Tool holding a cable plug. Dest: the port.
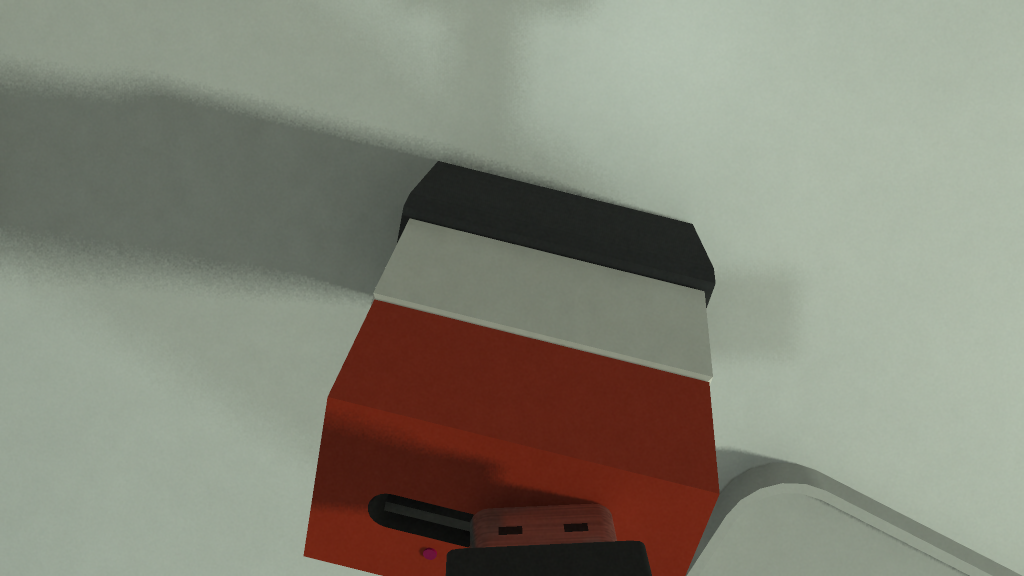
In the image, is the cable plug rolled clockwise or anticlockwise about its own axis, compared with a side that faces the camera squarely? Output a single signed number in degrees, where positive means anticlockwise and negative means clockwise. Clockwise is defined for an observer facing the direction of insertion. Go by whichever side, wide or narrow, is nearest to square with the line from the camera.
-3

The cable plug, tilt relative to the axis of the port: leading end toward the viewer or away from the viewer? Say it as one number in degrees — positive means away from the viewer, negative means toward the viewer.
7

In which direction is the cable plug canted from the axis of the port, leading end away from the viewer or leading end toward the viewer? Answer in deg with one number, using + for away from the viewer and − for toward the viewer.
7

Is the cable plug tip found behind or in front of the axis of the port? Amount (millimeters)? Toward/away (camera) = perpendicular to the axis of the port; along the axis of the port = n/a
In front, 5.7 mm

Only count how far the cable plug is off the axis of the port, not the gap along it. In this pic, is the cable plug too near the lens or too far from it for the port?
Too near

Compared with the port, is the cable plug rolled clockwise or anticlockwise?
Anticlockwise

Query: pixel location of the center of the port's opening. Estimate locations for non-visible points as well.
x=437, y=522

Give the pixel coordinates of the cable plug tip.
x=541, y=522

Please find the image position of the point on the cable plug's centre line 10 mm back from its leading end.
x=545, y=568

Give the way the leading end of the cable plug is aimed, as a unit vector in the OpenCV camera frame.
[-0.03, -0.40, 0.92]

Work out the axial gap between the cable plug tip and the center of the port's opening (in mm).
1.7 mm

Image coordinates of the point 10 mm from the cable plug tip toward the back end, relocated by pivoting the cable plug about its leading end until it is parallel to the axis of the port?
x=534, y=574

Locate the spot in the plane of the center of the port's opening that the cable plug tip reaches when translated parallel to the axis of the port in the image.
x=542, y=513

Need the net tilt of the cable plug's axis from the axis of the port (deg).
10°
